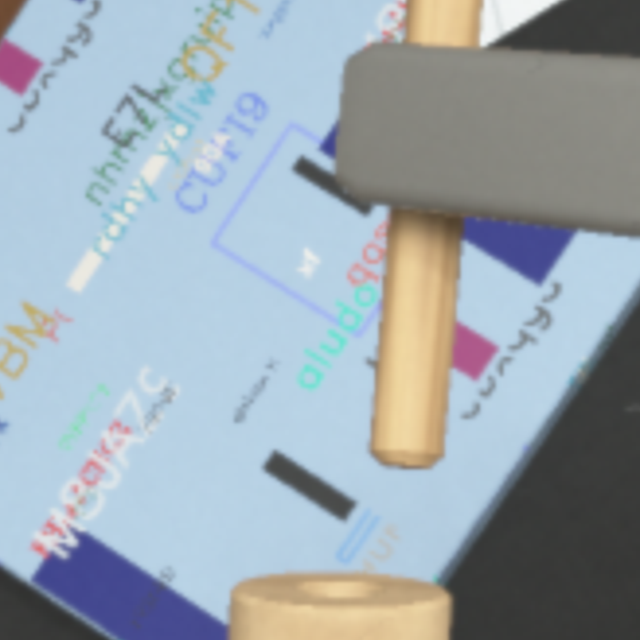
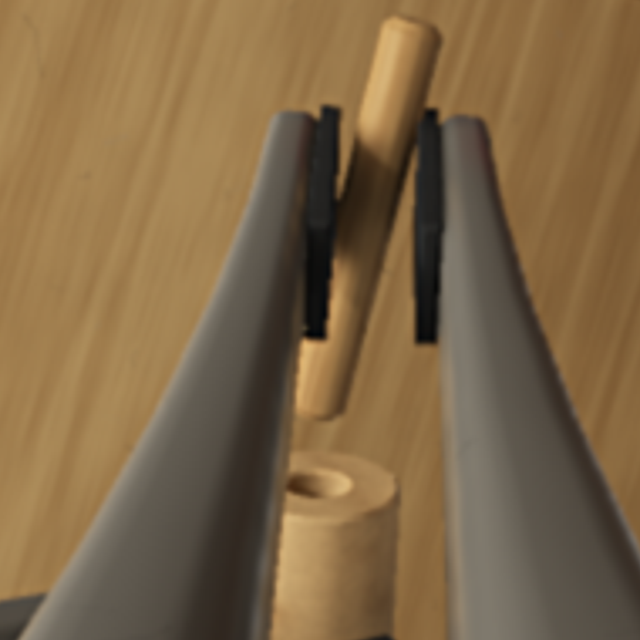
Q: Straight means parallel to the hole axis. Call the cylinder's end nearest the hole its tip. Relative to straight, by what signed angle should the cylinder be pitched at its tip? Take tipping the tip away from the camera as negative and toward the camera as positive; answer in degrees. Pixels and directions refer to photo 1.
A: -12°
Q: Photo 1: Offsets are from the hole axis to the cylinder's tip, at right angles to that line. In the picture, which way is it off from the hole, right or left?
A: right
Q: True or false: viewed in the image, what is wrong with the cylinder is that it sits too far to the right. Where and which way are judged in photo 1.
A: True
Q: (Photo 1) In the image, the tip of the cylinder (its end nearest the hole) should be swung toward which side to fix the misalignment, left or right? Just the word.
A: right
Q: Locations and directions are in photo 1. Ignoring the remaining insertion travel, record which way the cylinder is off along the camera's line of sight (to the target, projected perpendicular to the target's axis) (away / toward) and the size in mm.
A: Toward, 1.8 mm
